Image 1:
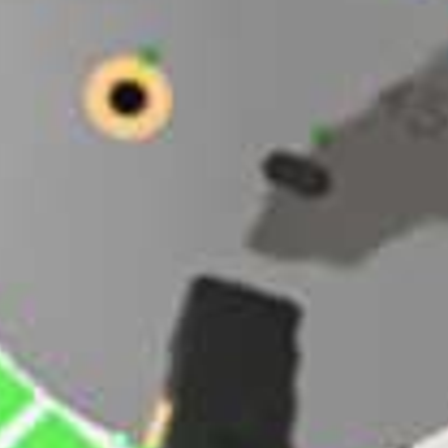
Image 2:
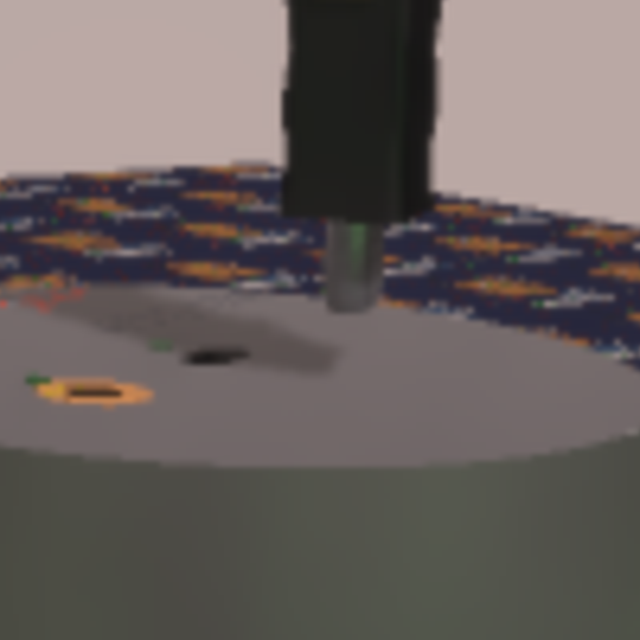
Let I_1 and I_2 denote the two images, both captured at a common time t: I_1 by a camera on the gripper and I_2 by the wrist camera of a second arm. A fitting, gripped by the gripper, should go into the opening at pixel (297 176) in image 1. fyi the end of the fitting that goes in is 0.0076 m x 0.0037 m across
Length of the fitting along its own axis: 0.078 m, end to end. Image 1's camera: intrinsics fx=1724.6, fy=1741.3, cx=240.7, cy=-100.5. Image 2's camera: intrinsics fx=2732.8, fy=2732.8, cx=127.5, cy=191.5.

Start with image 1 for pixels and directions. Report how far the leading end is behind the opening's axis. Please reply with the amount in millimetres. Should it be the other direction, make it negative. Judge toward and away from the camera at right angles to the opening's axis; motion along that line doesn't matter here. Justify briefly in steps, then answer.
Image 1: leading end at x=239, y=294, opening at x=297, y=176
Image 2: leading end at x=352, y=307, opening at x=215, y=356
Let g be the gap along the axis, d the offset away from image 1's camera, and s the offset to the right in image 1
s ≈ -6.1 mm
In image 1 it looks 11.9 mm out along the axis: 0.42 g + 0.91 d + 0.04 s = 11.9
In image 2 it looks 4.5 mm out along the axis: 0.98 g + 0.18 s = 4.5
Solving: g = 5.7 mm, d = 10.7 mm
Answer: +10.7

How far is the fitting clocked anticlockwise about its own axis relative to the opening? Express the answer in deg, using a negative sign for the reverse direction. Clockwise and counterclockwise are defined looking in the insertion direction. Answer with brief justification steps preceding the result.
Across its leading end, its midline runs from x=213, y=285 to x=266, y=302
Matched to the opening, that would run from x=215, y=282 to x=264, y=305
So it's rolled about 9° anticlockwise
Answer: +9

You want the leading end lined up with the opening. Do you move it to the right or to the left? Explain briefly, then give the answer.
Leading end at x=239, y=294, opening at x=297, y=176
Gap along the axis ≈ 5.7 mm
Pushed straight in, it lands at x=240, y=267
Its miss has a component of 56.9 px to the left
Scale that way ≈ 9.28 px/mm
Offset = 56.9 / 9.28 = 6.1 mm
Answer: right

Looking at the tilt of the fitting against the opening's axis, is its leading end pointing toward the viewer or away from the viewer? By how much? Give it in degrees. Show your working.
If it were straight, the fitting would be seen about 29° from end-on
It's seen about 28° from end-on
Its back end leans 29 - 28 = 1° toward the viewer, so its leading end points away from the viewer
Answer: 1° away

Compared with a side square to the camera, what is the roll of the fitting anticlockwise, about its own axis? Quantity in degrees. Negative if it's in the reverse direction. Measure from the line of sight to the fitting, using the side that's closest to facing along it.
-11
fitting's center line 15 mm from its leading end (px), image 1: x=231, y=368
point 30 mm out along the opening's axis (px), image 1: x=303, y=320
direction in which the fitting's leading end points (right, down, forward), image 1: [0.05, -0.26, 0.96]
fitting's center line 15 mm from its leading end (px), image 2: x=360, y=121
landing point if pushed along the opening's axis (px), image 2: x=348, y=378
